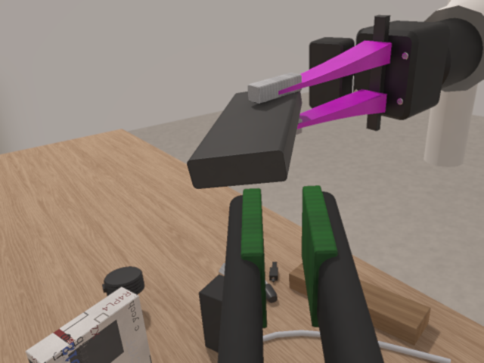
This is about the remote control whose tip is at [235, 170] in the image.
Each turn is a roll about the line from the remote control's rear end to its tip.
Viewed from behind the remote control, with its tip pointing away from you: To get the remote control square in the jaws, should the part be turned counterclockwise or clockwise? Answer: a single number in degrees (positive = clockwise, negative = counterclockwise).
-7.1

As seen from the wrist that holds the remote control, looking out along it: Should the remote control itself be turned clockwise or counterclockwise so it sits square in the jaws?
Counterclockwise

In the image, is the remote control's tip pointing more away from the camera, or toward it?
Toward

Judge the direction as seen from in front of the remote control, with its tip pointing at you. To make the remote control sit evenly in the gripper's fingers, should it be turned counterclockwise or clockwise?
Clockwise
